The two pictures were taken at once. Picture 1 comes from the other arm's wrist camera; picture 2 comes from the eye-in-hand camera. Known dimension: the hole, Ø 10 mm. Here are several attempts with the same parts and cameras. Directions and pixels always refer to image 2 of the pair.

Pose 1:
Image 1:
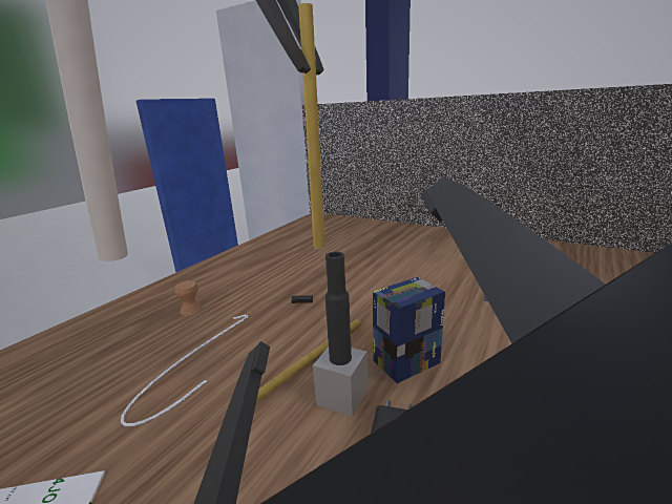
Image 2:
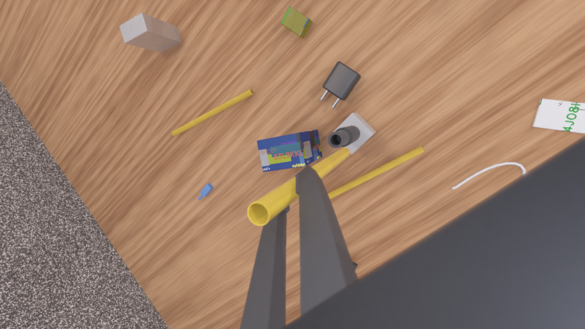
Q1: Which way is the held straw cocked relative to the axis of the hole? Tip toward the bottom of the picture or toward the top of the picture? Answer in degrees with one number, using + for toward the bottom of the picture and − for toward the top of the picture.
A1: -1

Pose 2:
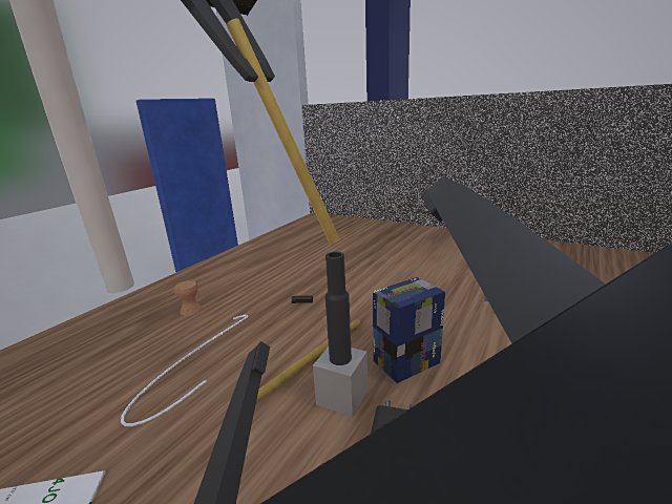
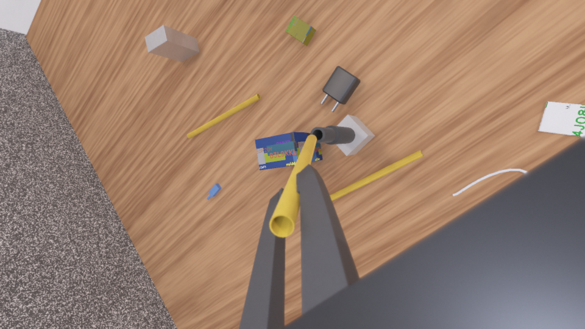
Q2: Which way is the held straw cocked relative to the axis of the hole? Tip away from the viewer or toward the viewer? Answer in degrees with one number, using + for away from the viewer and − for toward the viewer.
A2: 19

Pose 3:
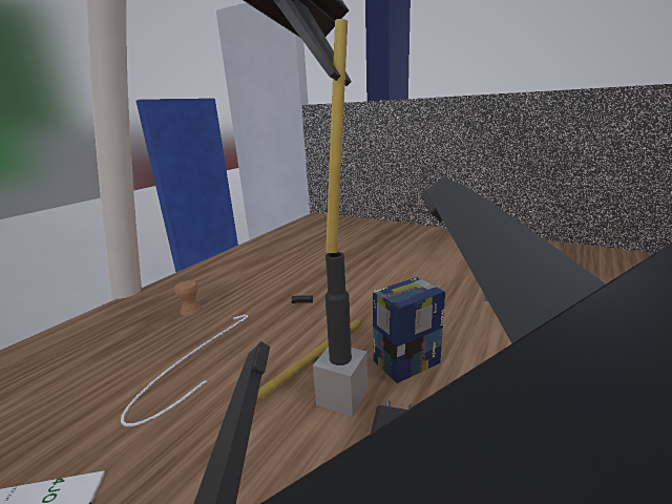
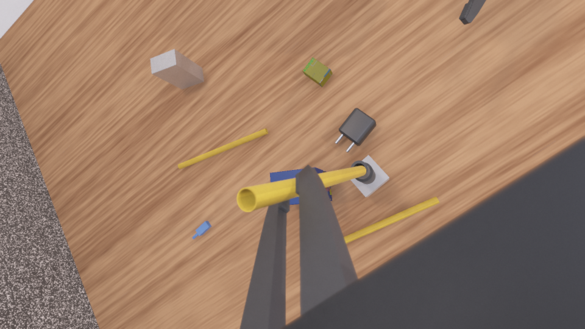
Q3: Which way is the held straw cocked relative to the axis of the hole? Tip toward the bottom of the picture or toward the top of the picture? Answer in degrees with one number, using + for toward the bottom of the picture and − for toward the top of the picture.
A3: -8

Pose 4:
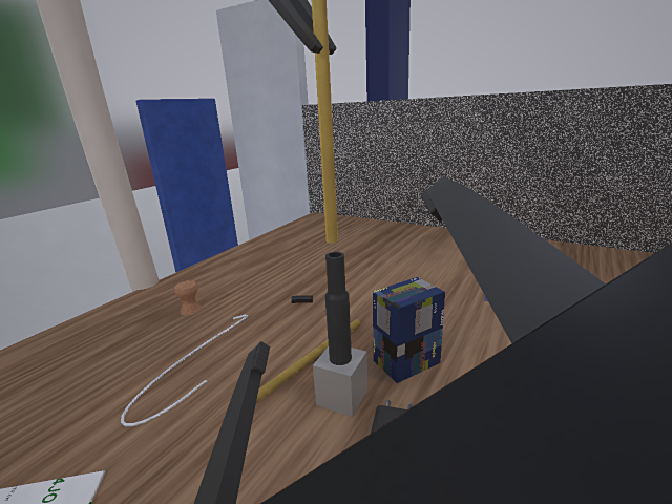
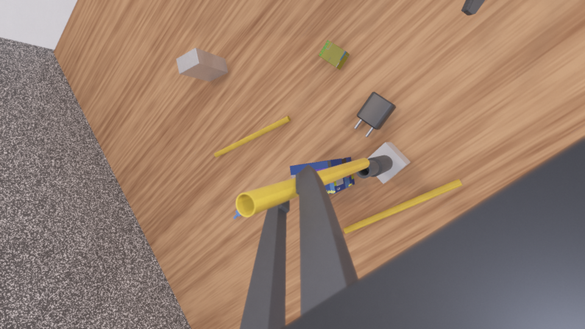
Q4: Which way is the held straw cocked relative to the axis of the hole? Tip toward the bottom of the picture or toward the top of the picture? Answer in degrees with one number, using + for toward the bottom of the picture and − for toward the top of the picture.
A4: -2

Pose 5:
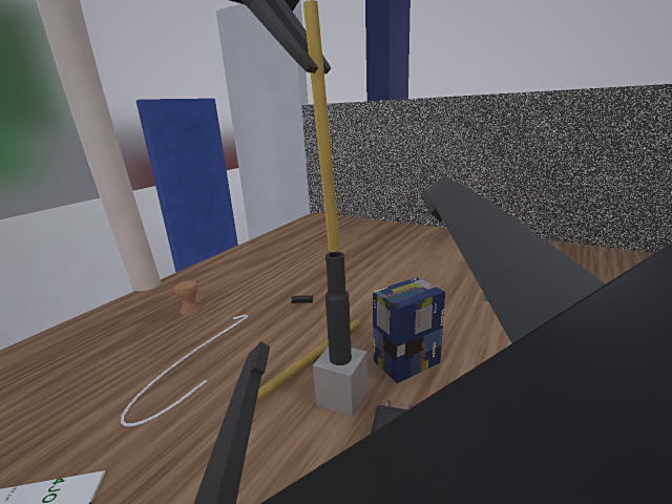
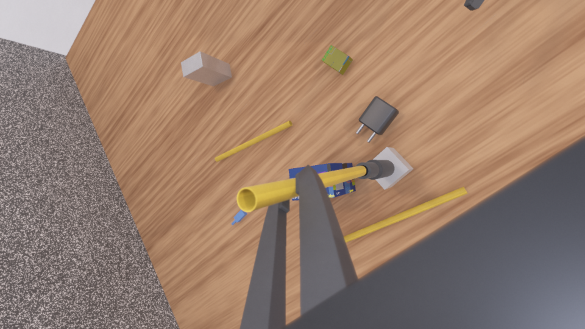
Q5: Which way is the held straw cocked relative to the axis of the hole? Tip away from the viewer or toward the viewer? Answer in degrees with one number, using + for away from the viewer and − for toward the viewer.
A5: 2
